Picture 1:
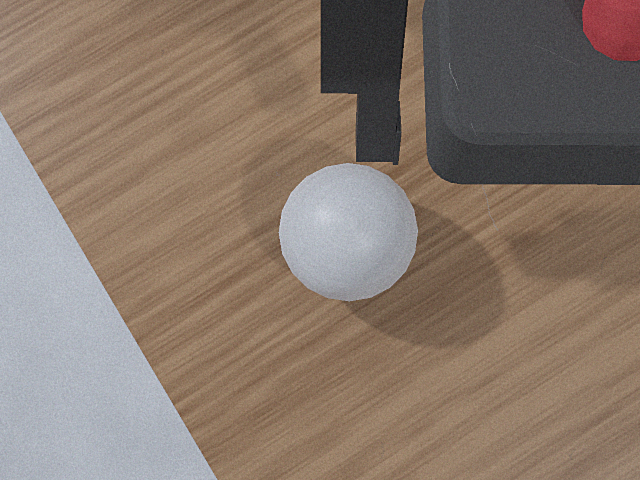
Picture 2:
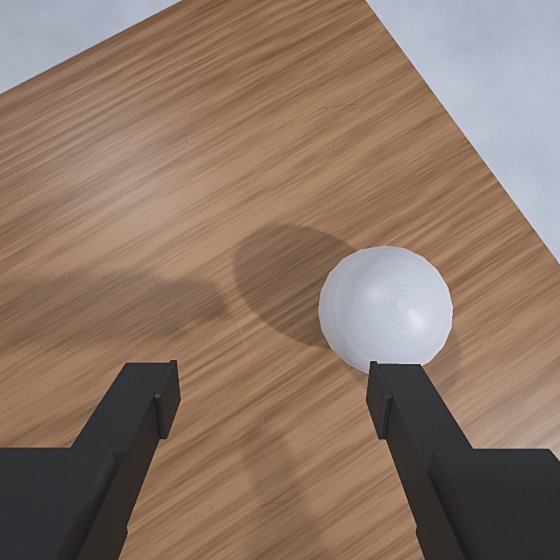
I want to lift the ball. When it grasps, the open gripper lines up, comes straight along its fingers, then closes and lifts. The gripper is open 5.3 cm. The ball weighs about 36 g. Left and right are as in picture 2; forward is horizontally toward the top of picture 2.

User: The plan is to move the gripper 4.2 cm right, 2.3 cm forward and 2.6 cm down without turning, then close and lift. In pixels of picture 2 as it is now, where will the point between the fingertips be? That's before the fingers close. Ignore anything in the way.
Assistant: (389, 306)

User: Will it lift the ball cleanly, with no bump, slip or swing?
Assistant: Yes

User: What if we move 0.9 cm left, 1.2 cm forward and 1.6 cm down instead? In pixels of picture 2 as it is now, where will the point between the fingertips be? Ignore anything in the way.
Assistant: (247, 338)

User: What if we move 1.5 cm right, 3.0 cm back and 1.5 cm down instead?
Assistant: (321, 473)

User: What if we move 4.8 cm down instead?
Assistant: (273, 366)
